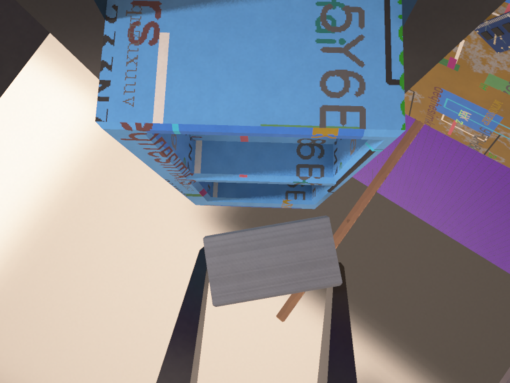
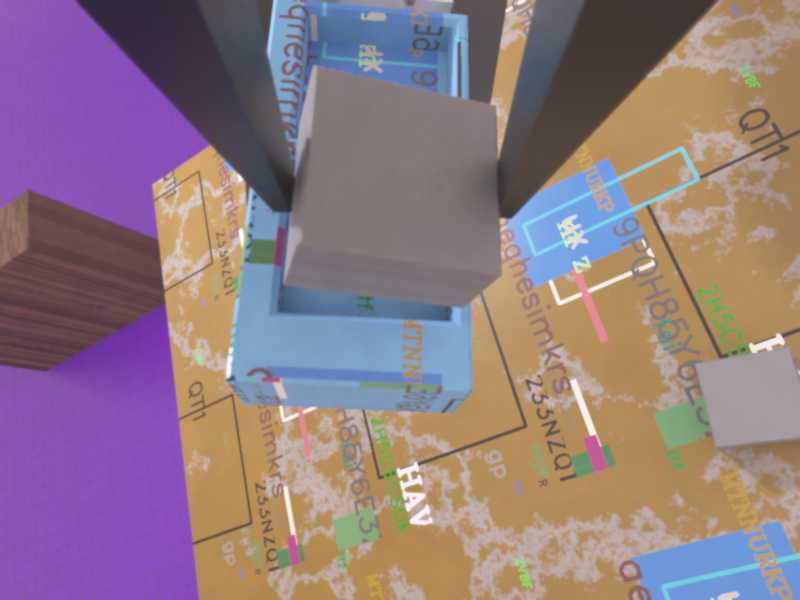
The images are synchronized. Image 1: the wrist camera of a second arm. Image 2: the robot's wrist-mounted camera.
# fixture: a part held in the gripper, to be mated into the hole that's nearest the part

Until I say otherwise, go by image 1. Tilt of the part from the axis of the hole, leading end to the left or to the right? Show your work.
Leading end at [264, 229]
20 mm back along its center line: [272, 273]
If it were straight, that would be at [263, 274]
The difference has a component of 8.8 px to the right
At about 2.22 px/mm, that's 8.8 / 2.22 = 4.0 mm
Its tail end leans asin(4.0 / 20) = 12° that way, so its leading end points to the left
=> Left

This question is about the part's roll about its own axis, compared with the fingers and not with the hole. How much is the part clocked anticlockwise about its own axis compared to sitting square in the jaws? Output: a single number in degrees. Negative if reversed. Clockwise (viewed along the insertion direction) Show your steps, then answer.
Across its leading end, its midline runs from [212, 238] to [317, 220]
Square in the fingers, that would run from [212, 238] to [317, 220]
So it's rolled about 0°
=> 0

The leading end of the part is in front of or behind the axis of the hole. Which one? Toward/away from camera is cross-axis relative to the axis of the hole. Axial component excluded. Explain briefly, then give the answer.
Image 1: leading end at [264, 229], hole at [261, 194]
Image 2: leading end at [379, 216], hole at [369, 234]
Let g be the gap along the axis, d the offset away from image 1's camera, and s the offset to the right in image 1
s ≈ 2.1 mm
In image 1 it looks 16.0 mm out along the axis: 0.99 g + 0.15 d = 16.0
In image 2 it looks 5.6 mm out along the axis: 0.44 g - 0.9 d + 0.04 s = 5.6
Solving: g = 15.9 mm, d = 1.7 mm
=> Behind
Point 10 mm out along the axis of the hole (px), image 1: [260, 216]
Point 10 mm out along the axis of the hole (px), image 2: [371, 220]
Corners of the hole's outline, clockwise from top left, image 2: [291, 156], [453, 167], [454, 319], [276, 310]
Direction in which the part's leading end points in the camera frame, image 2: [-0.28, 0.33, 0.90]
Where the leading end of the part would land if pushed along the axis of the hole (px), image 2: [376, 240]
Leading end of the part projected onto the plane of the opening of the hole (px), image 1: [265, 195]
